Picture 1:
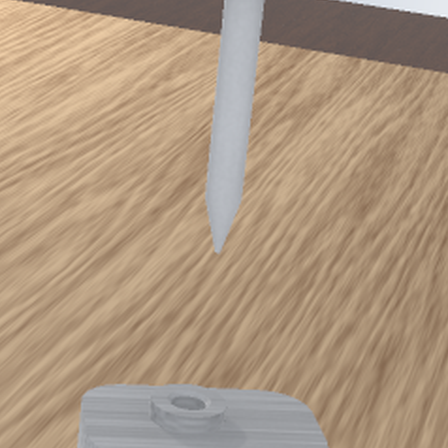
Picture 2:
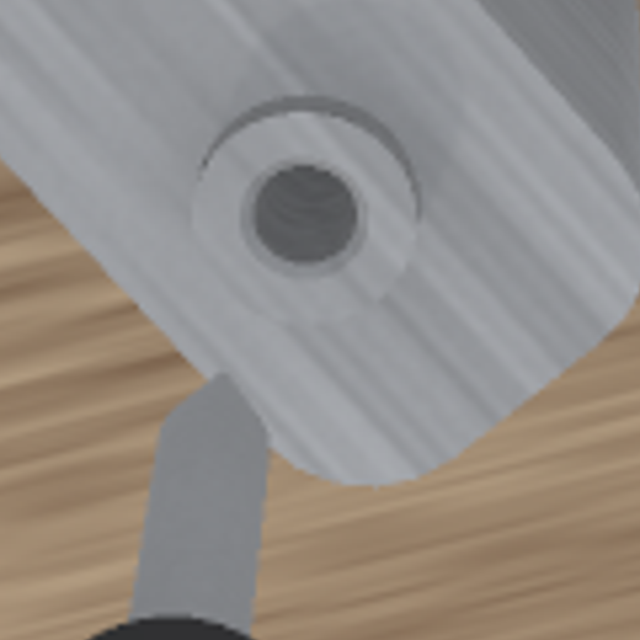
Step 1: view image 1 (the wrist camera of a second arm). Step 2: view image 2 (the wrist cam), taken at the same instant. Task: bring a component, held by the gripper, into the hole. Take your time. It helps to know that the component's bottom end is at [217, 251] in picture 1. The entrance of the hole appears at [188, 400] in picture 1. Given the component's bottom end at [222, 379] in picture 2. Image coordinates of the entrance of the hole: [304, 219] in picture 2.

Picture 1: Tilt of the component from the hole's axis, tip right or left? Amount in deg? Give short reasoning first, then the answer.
Tip at [217, 251]
30 mm back along its center line: [238, 53]
If it were straight, that would be at [246, 53]
The difference has a component of 7.5 px left
At about 6.81 px/mm, that's 7.5 / 6.81 = 1.1 mm
Its tail end leans asin(1.1 / 30) = 2° that way, so its tip points right
=> Right, 2°
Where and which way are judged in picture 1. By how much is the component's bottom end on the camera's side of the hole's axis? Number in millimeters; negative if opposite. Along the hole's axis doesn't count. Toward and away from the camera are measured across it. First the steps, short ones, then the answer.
Picture 1: tip at [217, 251], hole at [188, 400]
Picture 2: tip at [222, 379], hole at [304, 219]
Let g be the gap along the axis, d the offset away from picture 1's camera, and s the offset to the right in picture 1
s ≈ 1.3 mm
In picture 1 it looks 23.8 mm out along the axis: 0.91 g + 0.42 d = 23.8
In picture 2 it looks -2.8 mm across the axis (right is positive): -0.79 d - 0.62 s = -2.8
Solving: g = 25.0 mm, d = 2.5 mm
=> -2.5
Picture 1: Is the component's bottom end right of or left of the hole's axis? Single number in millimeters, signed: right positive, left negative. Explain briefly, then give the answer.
Tip at [217, 251], hole at [188, 400]
Gap along the axis ≈ 25.0 mm
Pushed straight in, it lands at [197, 394]
Its miss has a component of 7.4 px right
Scale that way ≈ 5.9 px/mm
Offset = 7.4 / 5.9 = 1.3 mm
=> 1.3
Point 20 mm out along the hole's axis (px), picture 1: [204, 286]
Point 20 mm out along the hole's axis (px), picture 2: [282, 343]
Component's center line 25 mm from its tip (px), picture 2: [194, 588]
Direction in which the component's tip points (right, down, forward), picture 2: [0.00, -0.33, 0.95]
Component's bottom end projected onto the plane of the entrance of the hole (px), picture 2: [255, 220]
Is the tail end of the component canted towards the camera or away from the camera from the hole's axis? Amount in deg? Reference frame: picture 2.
Away, 2°
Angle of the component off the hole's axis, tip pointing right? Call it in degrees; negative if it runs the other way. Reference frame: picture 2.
-1
